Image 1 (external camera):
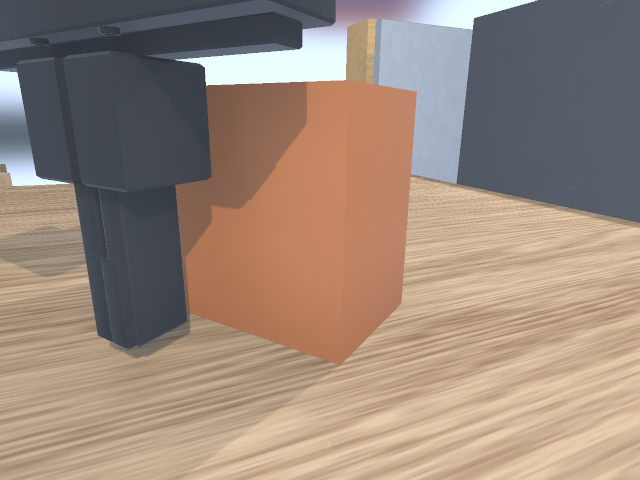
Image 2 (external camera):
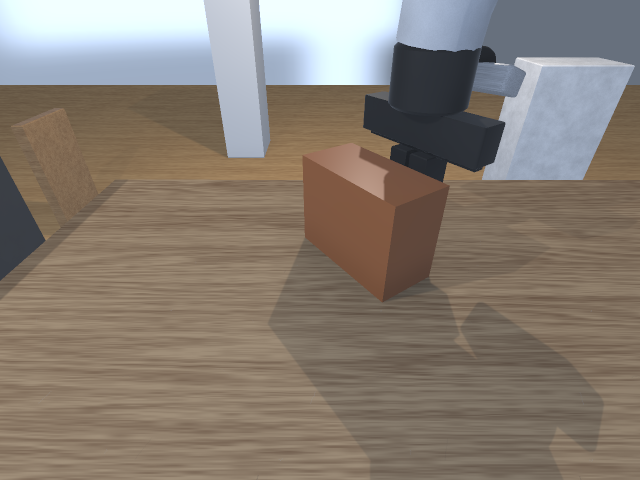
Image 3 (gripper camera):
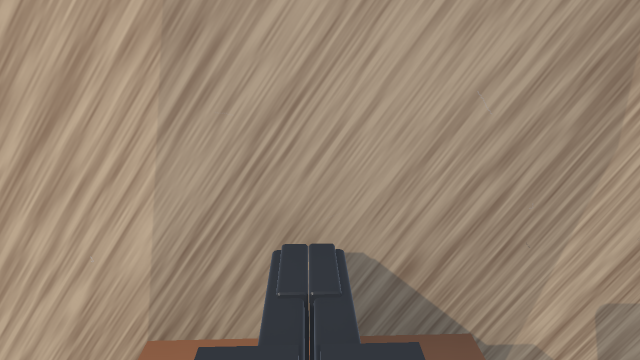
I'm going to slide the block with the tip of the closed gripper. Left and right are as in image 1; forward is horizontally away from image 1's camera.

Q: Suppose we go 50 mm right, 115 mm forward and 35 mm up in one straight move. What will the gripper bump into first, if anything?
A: The block
